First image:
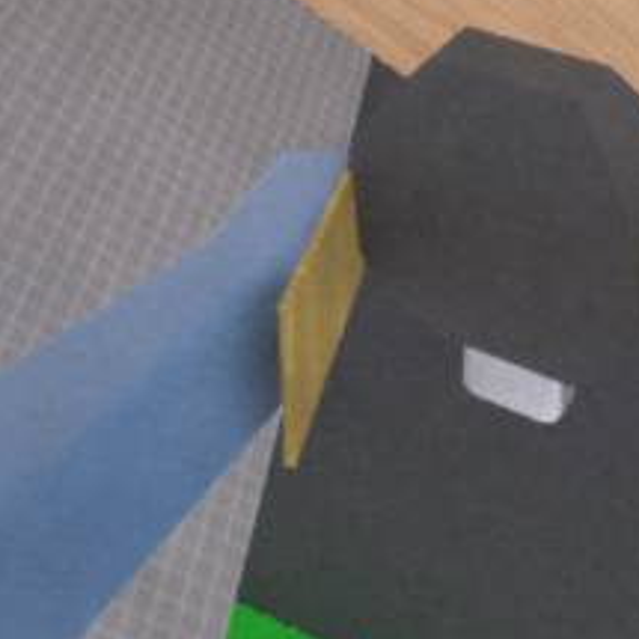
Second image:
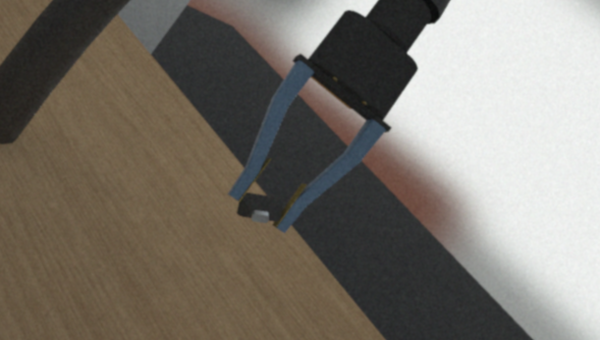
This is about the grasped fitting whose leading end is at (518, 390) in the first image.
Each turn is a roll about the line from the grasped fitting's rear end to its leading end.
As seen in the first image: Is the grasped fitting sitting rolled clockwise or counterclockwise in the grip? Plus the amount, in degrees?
27.1° clockwise

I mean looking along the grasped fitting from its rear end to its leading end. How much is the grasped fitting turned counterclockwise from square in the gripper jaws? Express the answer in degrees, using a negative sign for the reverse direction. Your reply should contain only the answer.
-27.1

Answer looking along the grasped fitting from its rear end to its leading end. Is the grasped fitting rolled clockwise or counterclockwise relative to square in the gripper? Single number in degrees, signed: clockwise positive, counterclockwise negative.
27.1

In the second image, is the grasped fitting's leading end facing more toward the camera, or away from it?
toward
